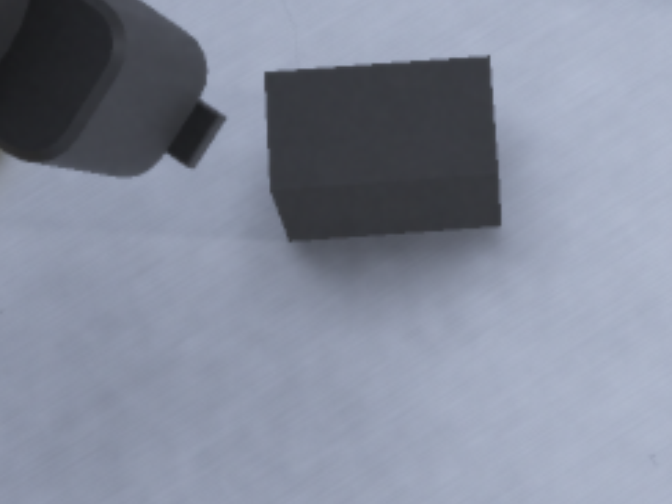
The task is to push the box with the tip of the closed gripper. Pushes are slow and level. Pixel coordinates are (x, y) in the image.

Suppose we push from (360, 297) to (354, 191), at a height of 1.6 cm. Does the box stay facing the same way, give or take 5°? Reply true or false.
false
